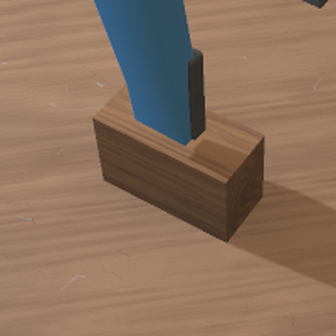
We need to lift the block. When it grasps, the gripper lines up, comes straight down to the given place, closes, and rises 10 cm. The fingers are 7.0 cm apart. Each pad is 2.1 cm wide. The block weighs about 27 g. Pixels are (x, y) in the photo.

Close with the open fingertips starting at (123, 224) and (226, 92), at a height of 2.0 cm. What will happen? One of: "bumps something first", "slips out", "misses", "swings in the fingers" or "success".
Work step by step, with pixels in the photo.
Way in: clear.
The fingers overlap it by 1.4 cm from their tips.
Width at the pads: 2.4 cm
Once gripped, the pads press on it head-on.
Weight: about 27 g
Center of mass: (180, 158), 0.0 cm horizontally from the middle of where it's gripped
The pads can hold that.
Answer: success
